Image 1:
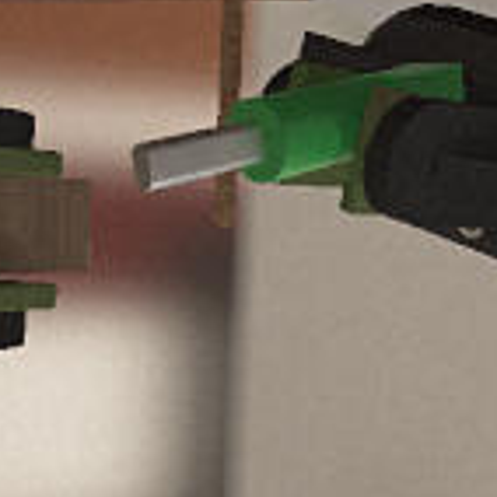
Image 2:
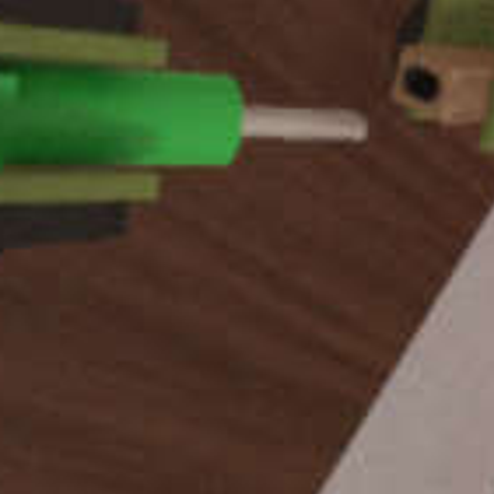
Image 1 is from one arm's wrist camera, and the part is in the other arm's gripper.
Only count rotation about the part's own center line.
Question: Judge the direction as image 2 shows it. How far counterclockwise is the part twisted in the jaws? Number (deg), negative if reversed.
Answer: -14.2

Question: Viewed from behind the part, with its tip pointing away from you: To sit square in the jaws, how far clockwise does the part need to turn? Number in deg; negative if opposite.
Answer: -14.2
